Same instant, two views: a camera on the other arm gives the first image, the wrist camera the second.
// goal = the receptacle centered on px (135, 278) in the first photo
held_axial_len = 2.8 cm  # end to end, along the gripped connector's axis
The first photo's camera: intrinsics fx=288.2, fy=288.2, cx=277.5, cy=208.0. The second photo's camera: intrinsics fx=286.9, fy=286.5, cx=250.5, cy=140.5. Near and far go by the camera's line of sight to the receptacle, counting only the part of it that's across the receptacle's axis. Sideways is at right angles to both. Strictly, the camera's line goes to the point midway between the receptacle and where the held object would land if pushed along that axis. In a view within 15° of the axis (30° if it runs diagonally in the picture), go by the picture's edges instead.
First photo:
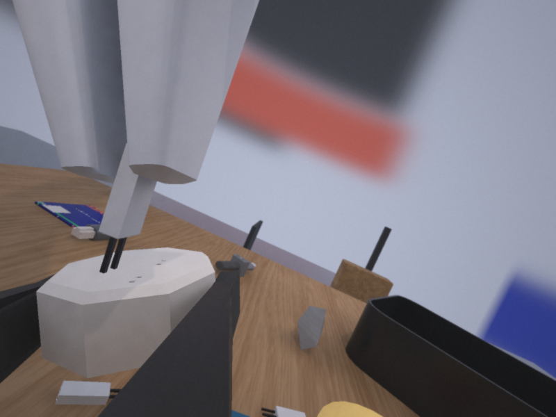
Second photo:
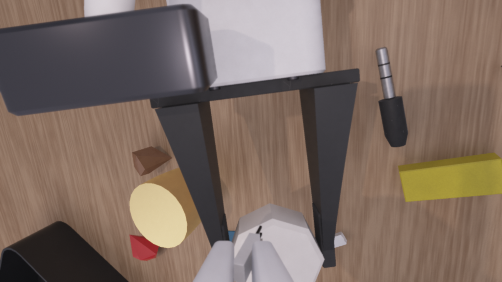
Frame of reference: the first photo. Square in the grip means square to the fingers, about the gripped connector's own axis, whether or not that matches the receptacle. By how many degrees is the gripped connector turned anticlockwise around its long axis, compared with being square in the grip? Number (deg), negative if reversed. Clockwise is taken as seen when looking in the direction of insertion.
4
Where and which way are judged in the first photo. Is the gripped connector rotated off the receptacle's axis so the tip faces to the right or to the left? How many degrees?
18 degrees left
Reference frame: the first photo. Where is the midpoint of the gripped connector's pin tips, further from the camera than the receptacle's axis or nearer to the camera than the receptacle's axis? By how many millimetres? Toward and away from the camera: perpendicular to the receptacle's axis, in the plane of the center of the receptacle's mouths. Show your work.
The first photo: tip at (108, 270), receptacle at (135, 278)
The second photo: tip at (261, 230), receptacle at (261, 243)
Let g be the gap along the axis, d the offset away from the first photo's camera, and s the offset to the right in the first photo
s ≈ -5.6 mm
In the first photo it looks 2.8 mm out along the axis: 0.95 g + 0.3 d + 0.01 s = 2.8
In the second photo it looks -5.6 mm out along the axis: 0.52 g + 0.73 d + 0.45 s = -5.6
Solving: g = 5.6 mm, d = -8.2 mm
Final answer: 8.2 mm nearer
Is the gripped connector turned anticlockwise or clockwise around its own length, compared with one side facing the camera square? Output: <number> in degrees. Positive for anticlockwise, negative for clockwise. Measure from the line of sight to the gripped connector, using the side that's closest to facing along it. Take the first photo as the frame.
-30
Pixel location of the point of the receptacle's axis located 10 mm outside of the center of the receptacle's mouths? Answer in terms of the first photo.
(133, 240)
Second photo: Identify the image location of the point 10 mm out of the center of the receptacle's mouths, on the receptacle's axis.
(262, 256)
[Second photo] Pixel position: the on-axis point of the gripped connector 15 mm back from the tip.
(250, 250)
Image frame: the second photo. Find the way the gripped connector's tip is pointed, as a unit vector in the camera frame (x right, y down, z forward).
[0.32, -0.27, 0.91]
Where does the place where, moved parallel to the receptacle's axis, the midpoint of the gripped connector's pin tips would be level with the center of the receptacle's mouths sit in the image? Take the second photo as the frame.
(260, 223)
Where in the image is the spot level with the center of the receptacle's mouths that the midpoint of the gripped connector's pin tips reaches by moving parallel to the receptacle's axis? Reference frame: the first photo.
(109, 294)
